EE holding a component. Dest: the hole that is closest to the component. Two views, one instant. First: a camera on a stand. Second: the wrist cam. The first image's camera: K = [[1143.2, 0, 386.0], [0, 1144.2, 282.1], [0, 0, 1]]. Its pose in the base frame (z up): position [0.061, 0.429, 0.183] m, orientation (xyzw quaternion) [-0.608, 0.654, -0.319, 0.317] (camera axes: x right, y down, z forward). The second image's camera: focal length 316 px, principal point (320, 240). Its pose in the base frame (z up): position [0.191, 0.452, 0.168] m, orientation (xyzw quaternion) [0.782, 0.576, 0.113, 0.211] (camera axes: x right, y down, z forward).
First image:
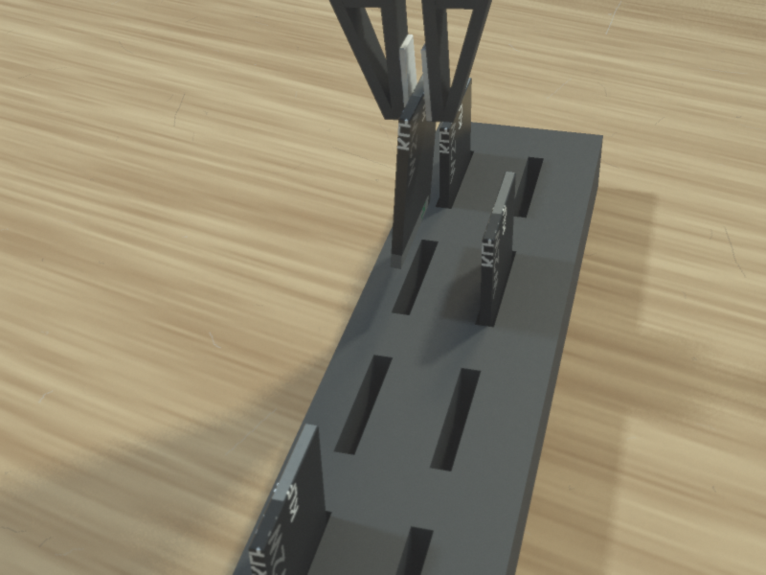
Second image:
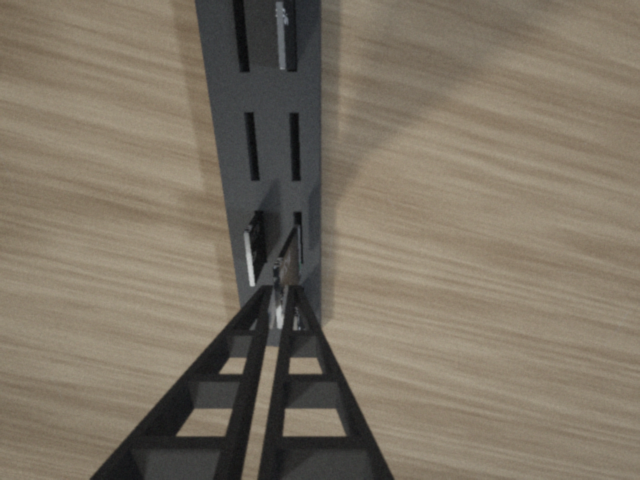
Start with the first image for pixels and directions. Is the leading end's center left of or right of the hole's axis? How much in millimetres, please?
left, 0.9 mm
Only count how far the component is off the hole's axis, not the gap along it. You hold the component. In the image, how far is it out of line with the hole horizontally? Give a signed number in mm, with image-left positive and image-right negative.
+0.9 mm
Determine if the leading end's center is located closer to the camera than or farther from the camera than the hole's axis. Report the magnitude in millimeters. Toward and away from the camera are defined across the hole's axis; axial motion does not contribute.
farther, 0.8 mm
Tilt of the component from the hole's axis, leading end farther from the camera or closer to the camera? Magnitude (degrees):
farther, 1°
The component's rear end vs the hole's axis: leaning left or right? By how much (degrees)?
right, 4°
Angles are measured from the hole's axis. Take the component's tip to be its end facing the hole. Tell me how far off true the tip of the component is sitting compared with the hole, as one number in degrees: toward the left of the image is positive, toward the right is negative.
4°
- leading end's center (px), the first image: (410, 233)
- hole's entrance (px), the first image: (415, 275)
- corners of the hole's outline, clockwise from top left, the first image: (421, 239), (438, 241), (409, 315), (391, 312)
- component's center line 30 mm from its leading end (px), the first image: (420, 97)
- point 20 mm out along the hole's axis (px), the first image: (414, 190)
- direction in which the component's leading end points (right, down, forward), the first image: [-0.04, 0.79, 0.61]
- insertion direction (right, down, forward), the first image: [0.03, 0.80, 0.60]
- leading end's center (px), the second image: (298, 251)
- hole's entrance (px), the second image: (298, 238)
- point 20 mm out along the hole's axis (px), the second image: (291, 263)
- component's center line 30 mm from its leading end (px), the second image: (279, 296)
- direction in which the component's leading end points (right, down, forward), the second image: [0.14, -0.46, 0.88]
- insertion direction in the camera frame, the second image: [0.07, -0.46, 0.89]
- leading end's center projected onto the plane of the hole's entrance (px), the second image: (300, 240)
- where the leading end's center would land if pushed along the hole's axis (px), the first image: (411, 273)
